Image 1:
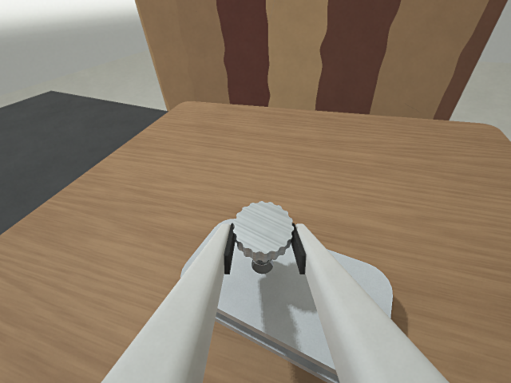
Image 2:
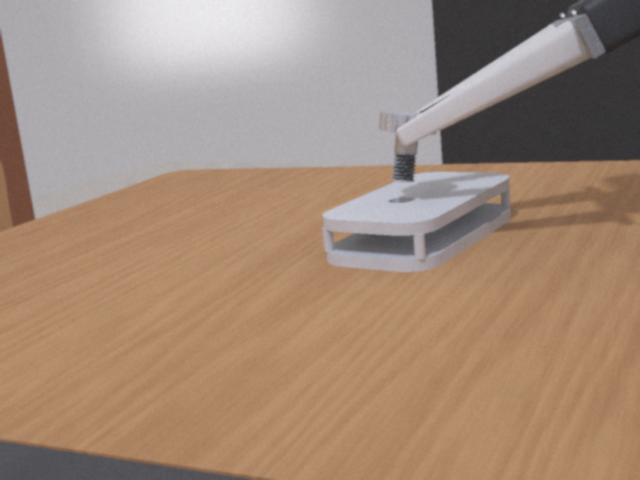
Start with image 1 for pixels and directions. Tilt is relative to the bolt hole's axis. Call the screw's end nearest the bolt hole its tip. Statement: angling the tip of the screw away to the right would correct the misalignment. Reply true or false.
true
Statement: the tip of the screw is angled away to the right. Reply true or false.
false
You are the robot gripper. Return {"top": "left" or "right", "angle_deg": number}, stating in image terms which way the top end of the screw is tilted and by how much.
{"top": "right", "angle_deg": 3}
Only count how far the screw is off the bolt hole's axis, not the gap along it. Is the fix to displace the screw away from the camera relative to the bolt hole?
Yes
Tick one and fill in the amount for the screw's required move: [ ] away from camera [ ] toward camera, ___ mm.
Away from camera, 1.4 mm
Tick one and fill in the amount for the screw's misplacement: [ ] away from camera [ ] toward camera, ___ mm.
Toward camera, 1.4 mm
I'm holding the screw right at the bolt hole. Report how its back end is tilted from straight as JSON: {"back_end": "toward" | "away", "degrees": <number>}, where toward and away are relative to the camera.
{"back_end": "toward", "degrees": 9}
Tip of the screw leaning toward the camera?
No
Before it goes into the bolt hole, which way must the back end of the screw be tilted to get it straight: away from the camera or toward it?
The back end must be tilted 9° away from the camera.
